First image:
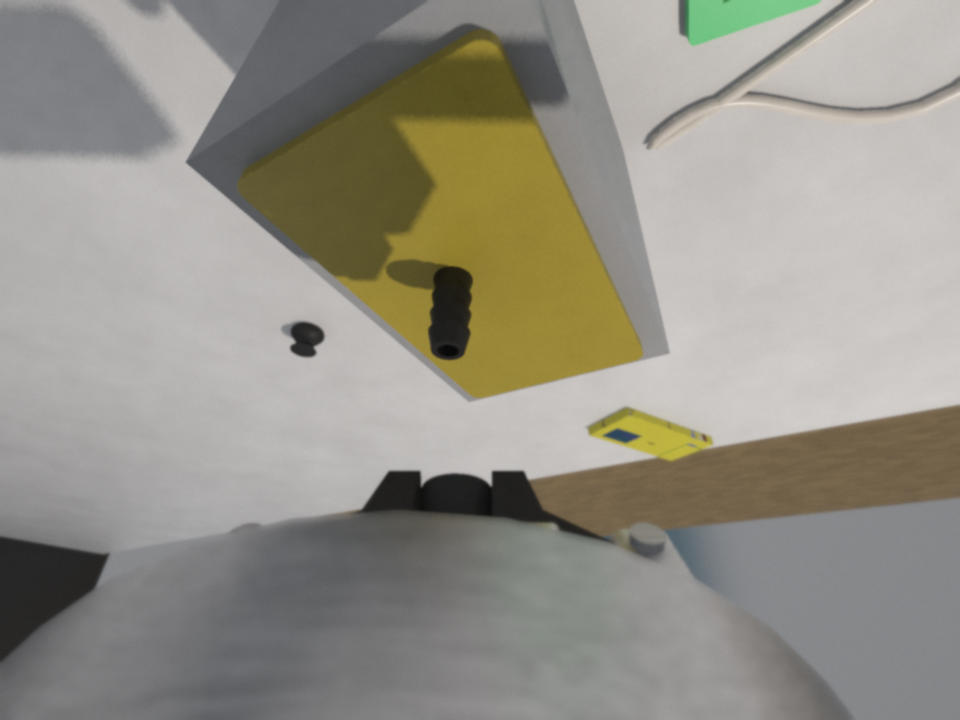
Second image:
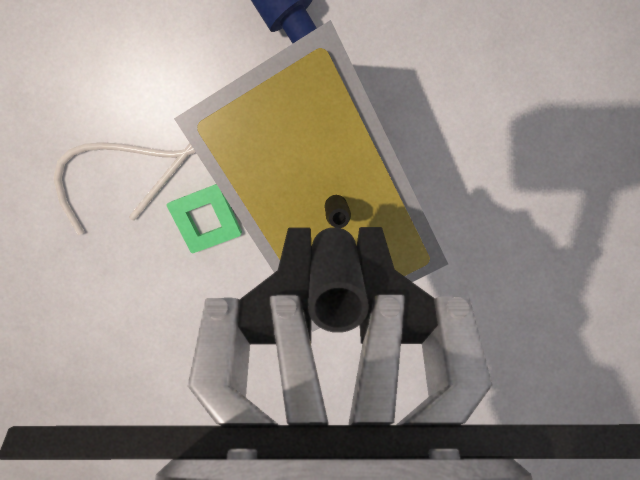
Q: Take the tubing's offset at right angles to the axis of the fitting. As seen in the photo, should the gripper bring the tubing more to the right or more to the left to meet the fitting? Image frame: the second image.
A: It should bring it more to the right.
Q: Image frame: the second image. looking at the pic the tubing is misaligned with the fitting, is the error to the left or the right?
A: to the left
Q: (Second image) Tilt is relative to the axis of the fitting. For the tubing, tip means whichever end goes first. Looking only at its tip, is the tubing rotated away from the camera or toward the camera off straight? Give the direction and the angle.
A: Toward the camera, 5.2°
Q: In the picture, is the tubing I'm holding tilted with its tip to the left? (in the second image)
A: No
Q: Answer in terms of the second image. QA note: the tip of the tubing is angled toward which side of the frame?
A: Right
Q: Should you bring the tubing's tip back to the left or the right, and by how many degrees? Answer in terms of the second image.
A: The left, 2.3°
